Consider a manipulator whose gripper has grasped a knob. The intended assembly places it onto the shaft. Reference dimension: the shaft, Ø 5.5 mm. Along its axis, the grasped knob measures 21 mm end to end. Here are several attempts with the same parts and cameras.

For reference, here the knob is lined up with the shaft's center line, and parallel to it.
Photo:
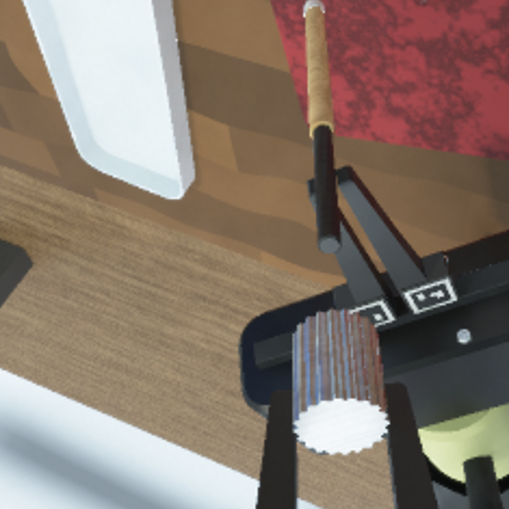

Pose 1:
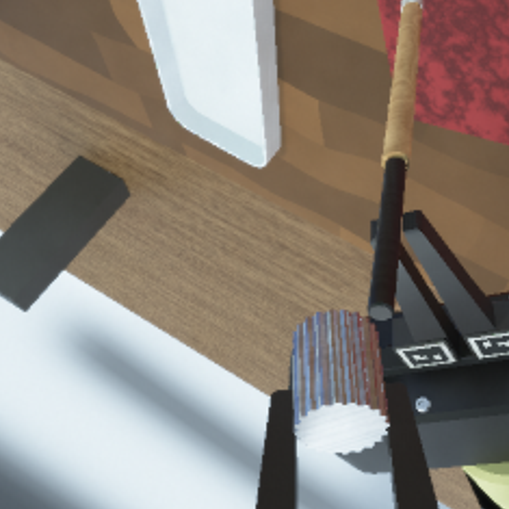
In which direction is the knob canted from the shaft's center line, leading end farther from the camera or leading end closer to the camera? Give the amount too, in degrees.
Farther, 2°

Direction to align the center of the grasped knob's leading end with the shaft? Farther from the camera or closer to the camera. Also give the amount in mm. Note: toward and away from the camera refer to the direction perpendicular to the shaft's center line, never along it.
0 mm

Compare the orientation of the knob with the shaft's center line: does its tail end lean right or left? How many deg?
Right, 10°

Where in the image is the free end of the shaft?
(380, 313)

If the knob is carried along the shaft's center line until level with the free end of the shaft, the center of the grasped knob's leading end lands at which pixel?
(340, 307)

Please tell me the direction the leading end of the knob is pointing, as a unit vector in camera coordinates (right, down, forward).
[-0.05, -0.71, 0.71]

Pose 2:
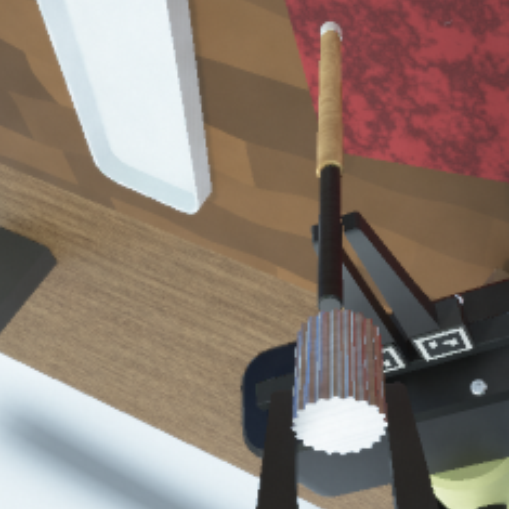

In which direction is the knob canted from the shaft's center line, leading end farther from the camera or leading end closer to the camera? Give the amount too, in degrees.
0°

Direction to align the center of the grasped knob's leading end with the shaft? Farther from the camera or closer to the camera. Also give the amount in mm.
Farther, 1 mm

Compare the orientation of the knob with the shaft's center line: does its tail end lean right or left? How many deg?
0°

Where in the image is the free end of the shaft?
(330, 306)

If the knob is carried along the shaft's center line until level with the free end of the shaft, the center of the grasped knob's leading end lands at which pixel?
(338, 303)

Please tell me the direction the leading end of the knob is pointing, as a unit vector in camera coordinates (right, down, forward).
[0.00, -0.66, 0.75]

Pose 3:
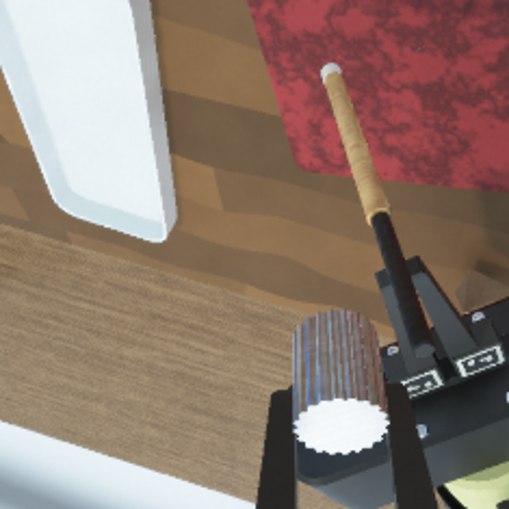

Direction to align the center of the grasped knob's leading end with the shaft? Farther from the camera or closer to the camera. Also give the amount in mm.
Farther, 22 mm

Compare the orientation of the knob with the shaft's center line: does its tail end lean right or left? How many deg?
Left, 6°

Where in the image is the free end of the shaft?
(424, 351)

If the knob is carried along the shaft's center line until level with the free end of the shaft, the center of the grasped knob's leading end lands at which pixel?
(328, 305)

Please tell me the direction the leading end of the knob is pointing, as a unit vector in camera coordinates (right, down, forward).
[-0.04, -0.67, 0.74]

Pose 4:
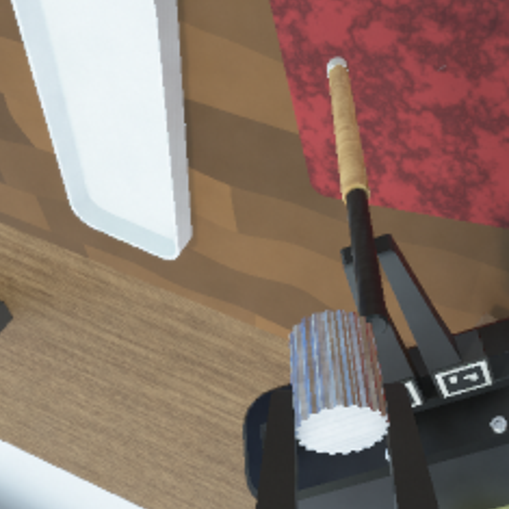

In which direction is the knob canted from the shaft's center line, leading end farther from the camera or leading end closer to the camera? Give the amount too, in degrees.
Closer, 10°

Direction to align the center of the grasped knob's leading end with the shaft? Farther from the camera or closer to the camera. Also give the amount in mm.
0 mm

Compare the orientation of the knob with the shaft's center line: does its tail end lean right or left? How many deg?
Right, 2°

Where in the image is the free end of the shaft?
(375, 326)

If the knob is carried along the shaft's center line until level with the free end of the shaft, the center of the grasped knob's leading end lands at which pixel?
(331, 331)

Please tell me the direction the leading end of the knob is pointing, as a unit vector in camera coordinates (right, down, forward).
[-0.09, -0.73, 0.68]

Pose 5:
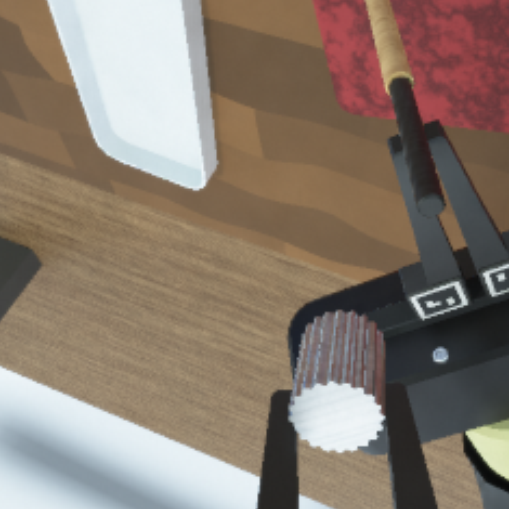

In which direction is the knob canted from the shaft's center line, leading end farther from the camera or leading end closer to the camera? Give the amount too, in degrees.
Farther, 11°

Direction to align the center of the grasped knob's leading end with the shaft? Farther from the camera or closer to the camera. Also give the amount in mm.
Closer, 20 mm

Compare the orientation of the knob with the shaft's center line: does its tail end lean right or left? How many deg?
Left, 5°

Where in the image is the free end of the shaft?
(431, 207)

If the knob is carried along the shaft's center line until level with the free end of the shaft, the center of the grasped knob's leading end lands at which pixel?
(339, 297)

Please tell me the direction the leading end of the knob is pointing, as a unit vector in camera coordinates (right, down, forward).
[0.08, -0.53, 0.85]

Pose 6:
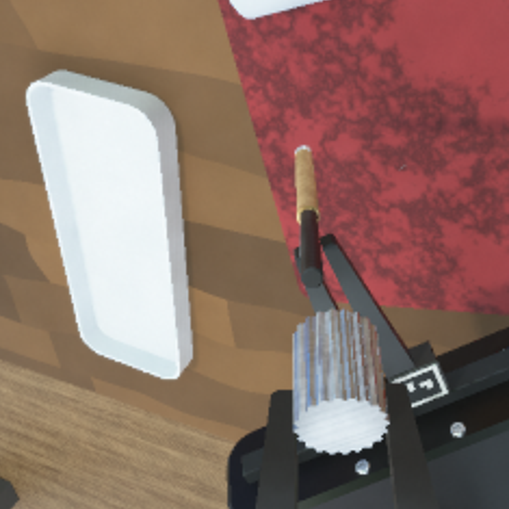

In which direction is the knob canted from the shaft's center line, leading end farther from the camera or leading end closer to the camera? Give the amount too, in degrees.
Closer, 20°

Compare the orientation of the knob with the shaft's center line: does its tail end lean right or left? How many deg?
Left, 2°

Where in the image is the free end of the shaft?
(312, 278)

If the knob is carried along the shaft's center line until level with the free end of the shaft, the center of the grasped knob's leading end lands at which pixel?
(327, 277)

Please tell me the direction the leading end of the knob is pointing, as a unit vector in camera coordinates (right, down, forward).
[-0.04, -0.67, 0.74]

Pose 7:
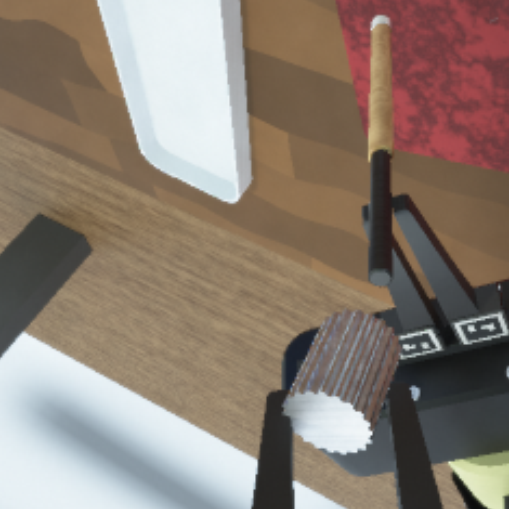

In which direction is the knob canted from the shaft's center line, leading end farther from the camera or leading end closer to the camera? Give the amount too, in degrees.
Farther, 1°

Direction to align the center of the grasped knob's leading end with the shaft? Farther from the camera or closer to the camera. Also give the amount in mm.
Farther, 2 mm

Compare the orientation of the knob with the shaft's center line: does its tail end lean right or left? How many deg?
Left, 15°

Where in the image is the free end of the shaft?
(380, 278)

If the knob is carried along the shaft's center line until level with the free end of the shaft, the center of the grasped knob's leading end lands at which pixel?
(363, 270)

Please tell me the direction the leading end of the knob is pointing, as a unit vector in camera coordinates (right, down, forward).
[0.32, -0.62, 0.72]
